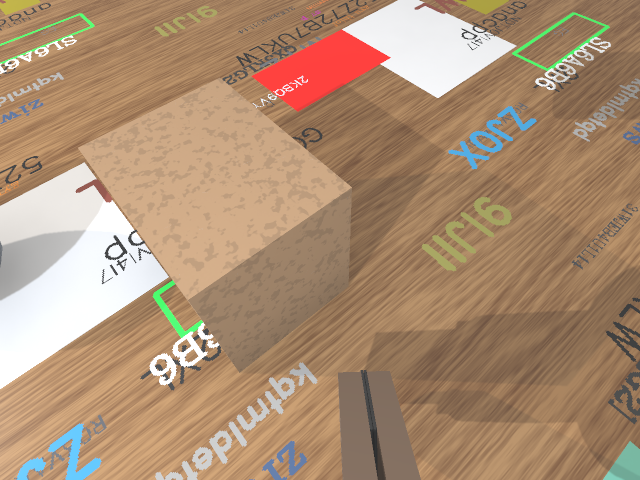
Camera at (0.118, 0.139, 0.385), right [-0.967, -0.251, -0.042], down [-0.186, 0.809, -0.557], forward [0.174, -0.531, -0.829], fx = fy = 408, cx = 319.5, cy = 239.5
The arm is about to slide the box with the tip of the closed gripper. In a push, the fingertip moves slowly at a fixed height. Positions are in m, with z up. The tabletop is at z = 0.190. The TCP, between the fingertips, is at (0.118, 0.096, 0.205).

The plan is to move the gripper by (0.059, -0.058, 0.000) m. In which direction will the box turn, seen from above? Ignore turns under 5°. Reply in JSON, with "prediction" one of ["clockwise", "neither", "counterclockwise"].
{"prediction": "counterclockwise"}
